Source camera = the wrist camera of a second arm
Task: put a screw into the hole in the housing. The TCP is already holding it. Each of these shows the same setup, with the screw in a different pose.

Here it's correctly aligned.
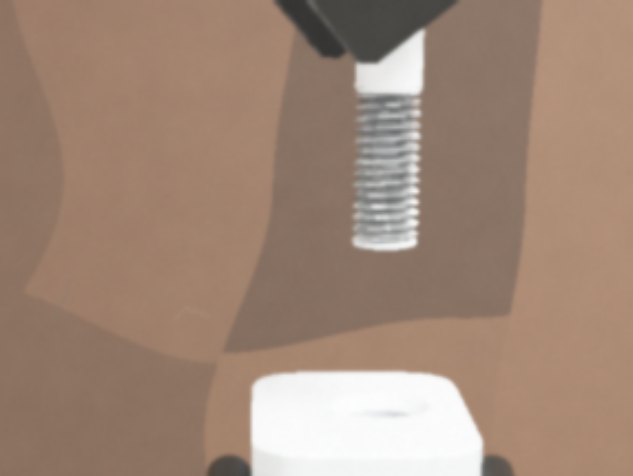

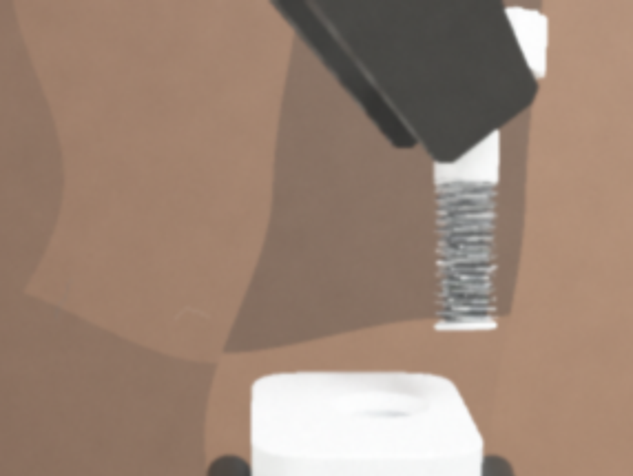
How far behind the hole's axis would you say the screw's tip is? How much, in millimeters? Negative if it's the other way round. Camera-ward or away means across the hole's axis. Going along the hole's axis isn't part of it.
4.7
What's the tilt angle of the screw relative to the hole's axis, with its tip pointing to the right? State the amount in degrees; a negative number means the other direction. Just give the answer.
2
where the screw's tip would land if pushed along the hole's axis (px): [462, 398]

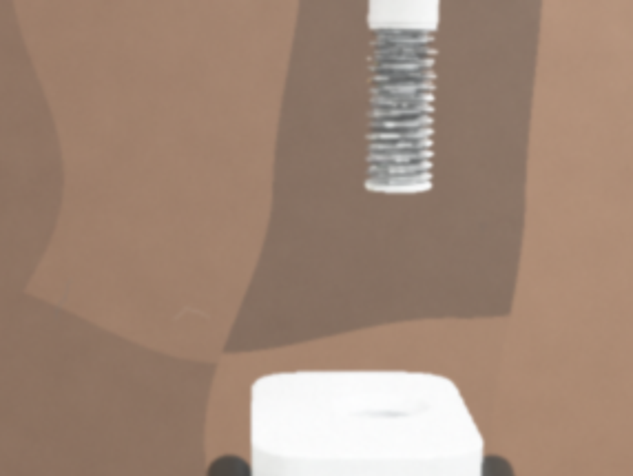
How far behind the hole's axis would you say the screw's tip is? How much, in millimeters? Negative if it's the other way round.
-3.3
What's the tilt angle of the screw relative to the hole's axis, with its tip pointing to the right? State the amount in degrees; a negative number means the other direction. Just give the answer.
0
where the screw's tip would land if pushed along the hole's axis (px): [391, 412]

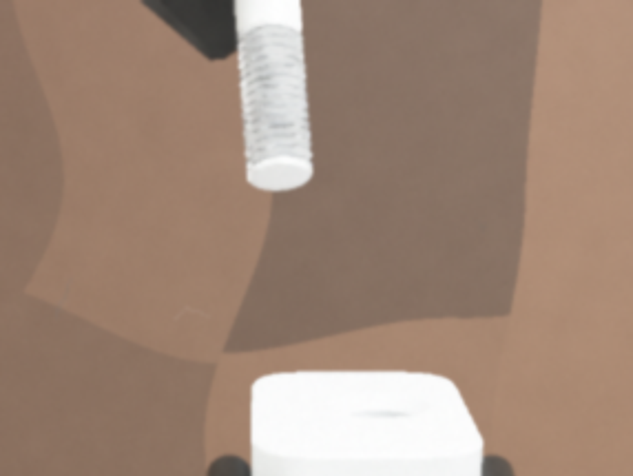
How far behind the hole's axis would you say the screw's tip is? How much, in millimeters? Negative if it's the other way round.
-1.7
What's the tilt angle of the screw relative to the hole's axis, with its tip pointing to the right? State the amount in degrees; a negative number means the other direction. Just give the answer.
5
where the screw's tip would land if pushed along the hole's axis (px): [279, 407]

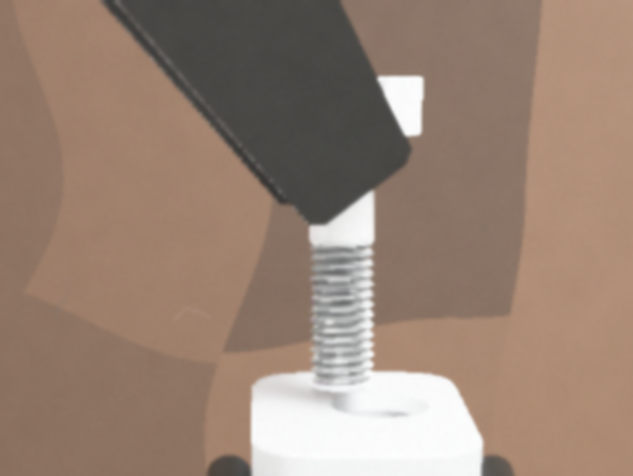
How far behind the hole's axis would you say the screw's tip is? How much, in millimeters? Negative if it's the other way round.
1.8
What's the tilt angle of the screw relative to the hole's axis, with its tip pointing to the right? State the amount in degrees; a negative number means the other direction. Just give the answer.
1
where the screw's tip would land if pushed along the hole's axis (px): [341, 401]

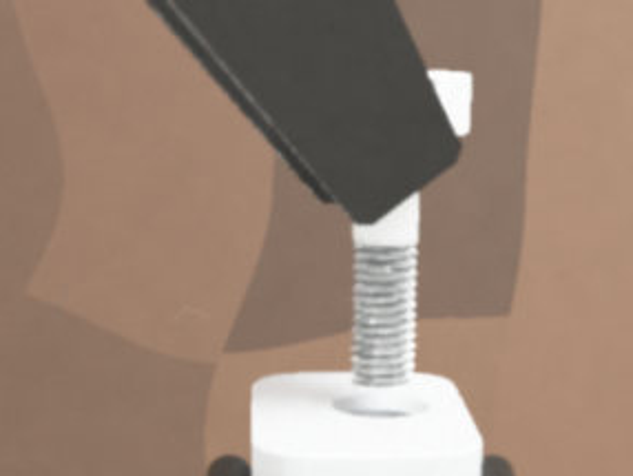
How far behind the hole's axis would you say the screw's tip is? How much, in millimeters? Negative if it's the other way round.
-0.5
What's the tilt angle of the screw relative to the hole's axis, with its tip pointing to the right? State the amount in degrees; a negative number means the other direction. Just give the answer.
0
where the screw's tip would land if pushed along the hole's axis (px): [381, 406]
